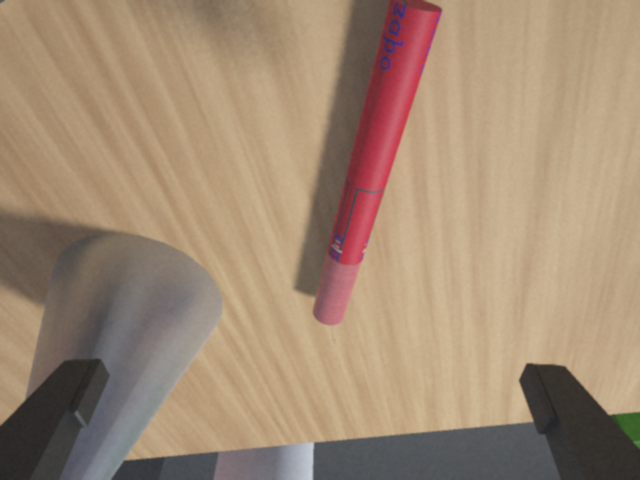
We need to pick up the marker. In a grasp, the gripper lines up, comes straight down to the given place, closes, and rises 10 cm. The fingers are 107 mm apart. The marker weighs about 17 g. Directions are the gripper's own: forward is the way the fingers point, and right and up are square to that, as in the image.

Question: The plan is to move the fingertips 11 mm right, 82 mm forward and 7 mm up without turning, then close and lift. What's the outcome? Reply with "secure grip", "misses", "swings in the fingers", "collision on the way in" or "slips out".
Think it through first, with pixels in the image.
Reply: Open fingertips: (211, 177) and (487, 177)
Their height above the table: 6 mm
Way in: clear.
The fingers overlap it by 10 mm from their tips.
Width at the pads: 16 mm
Once gripped, the pads press on it about 5° from head-on.
Weight: about 17 g
Center of mass: (361, 196), 8 mm horizontally from the middle of where it's gripped
The pads can hold that.
Answer: secure grip

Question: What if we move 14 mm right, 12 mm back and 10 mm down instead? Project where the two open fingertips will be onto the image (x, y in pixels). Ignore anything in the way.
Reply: (154, 430) and (581, 436)

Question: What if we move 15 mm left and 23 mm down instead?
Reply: (80, 412) and (447, 416)

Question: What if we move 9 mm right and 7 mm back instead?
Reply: (132, 391) and (570, 396)
